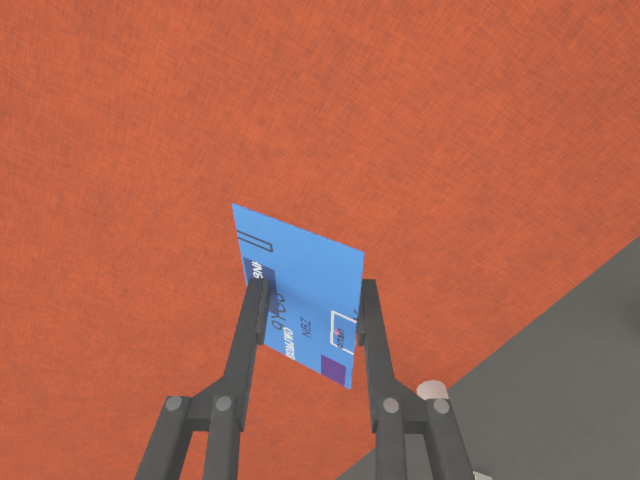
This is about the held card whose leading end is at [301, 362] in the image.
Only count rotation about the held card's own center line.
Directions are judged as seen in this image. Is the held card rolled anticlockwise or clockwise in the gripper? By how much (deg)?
Clockwise, 30°
